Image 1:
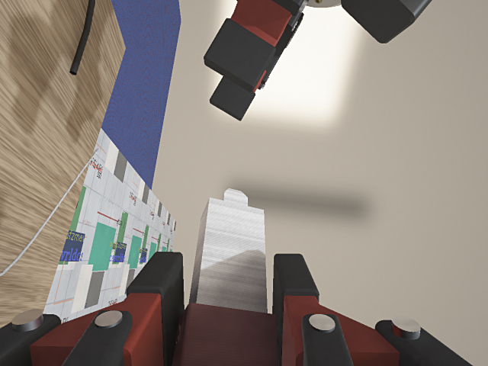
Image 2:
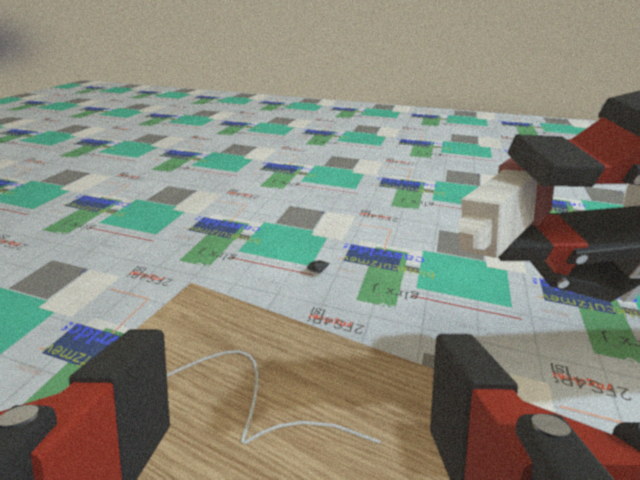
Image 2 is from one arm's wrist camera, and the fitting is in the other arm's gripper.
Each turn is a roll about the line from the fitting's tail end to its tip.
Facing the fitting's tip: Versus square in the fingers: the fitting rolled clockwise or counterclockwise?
counterclockwise

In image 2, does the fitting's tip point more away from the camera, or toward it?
toward

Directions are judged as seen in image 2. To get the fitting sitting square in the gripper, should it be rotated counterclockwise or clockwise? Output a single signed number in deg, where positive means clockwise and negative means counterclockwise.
20

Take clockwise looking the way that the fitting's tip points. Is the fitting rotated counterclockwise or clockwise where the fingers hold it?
clockwise
